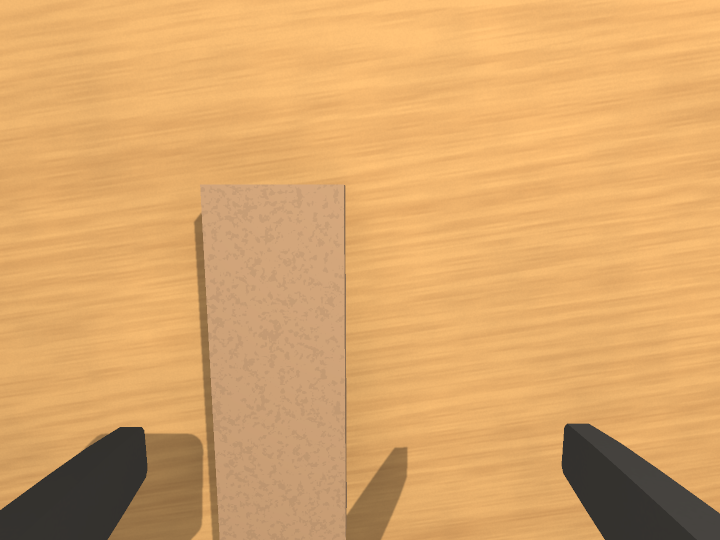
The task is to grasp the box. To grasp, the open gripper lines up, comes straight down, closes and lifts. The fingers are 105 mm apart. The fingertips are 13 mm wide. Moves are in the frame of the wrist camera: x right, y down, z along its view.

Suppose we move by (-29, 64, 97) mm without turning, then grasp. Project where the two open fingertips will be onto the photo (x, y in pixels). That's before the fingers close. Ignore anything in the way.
(179, 508) and (408, 506)

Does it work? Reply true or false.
true

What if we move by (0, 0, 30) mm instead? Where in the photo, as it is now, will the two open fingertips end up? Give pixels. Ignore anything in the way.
(190, 412) and (521, 410)

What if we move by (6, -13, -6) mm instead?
(160, 405) and (600, 402)

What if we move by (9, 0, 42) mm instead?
(229, 402) and (536, 400)

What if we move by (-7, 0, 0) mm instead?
(118, 449) and (535, 446)
